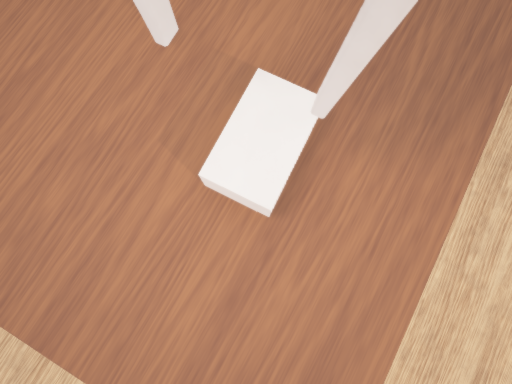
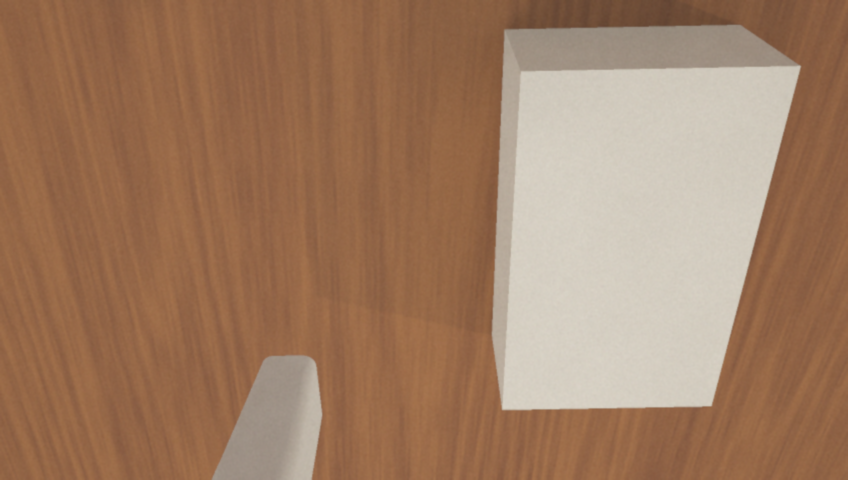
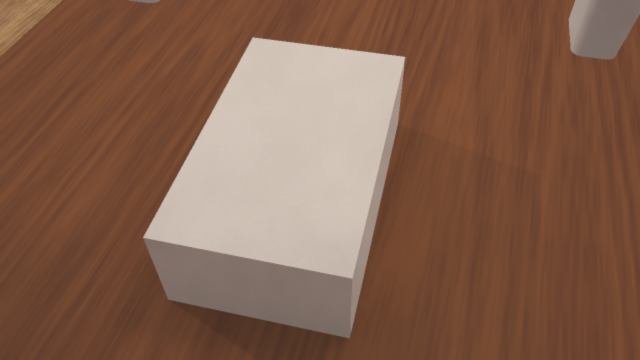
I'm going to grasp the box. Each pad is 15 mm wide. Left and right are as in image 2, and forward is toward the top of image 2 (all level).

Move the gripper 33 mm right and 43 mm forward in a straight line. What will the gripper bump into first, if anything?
Nothing
